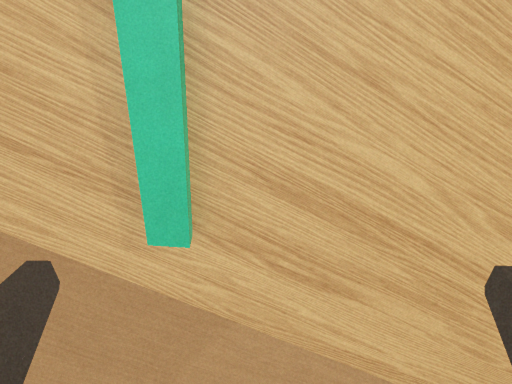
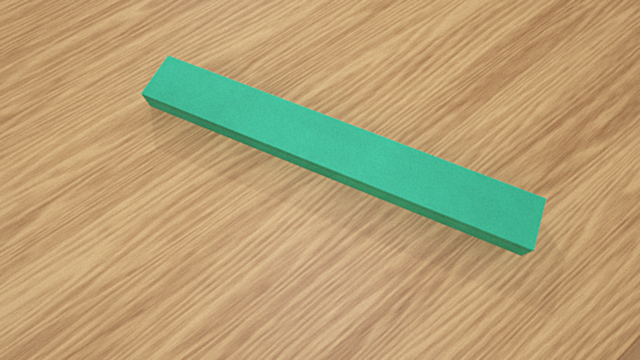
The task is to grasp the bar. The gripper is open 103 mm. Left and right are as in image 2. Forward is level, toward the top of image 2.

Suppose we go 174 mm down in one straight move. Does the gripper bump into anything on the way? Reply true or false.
true
